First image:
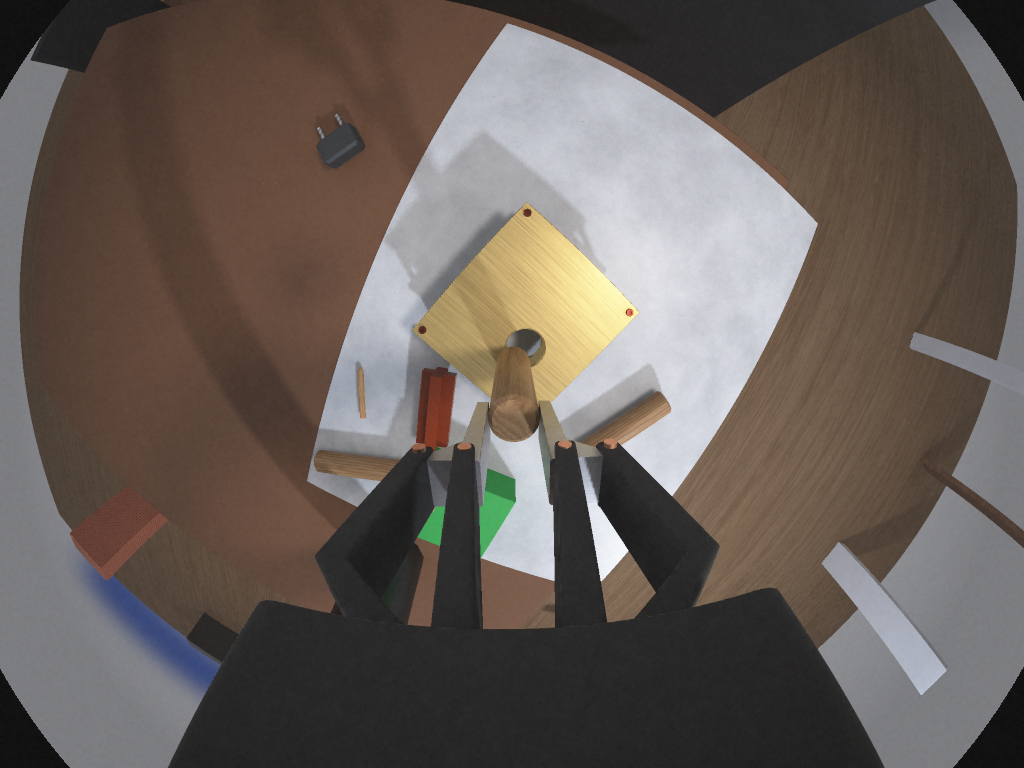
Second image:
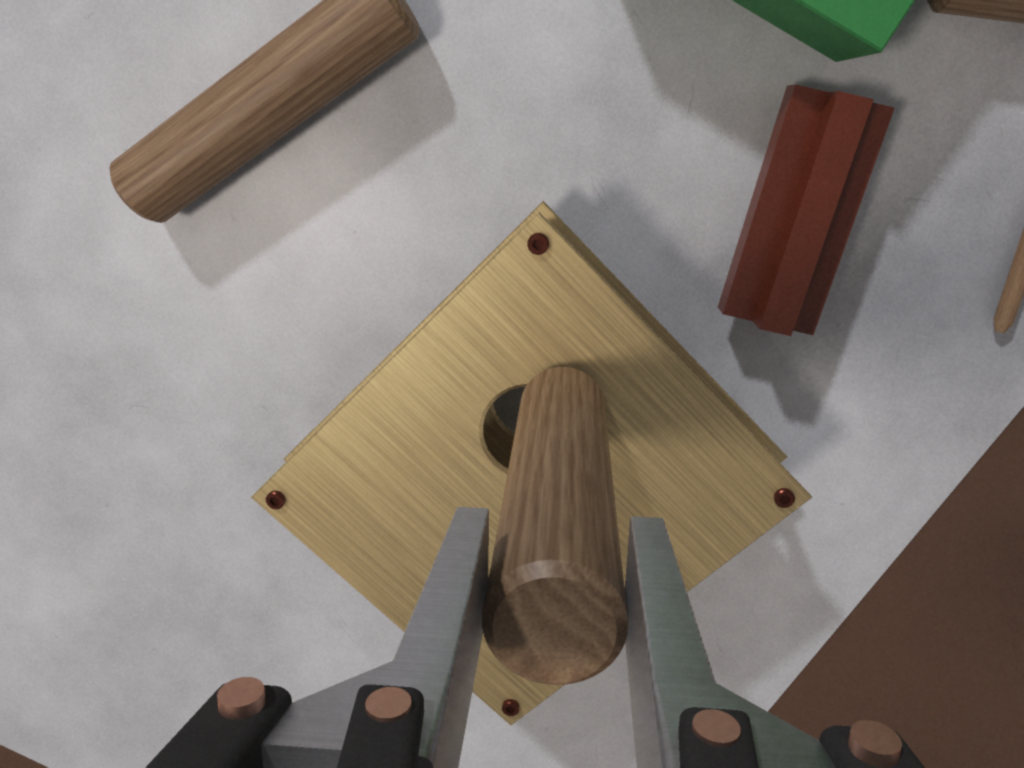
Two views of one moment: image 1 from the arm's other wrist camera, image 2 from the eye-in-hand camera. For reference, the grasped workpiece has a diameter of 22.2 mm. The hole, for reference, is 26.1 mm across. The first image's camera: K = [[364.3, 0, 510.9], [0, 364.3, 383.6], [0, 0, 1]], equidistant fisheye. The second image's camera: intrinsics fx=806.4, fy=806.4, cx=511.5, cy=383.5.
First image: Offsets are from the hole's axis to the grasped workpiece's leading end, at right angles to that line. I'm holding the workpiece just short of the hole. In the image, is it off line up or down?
down
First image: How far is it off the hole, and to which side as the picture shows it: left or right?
8.1 mm to the left
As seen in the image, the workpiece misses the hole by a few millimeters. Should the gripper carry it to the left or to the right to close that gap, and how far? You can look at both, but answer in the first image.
To the right, 8.1 mm
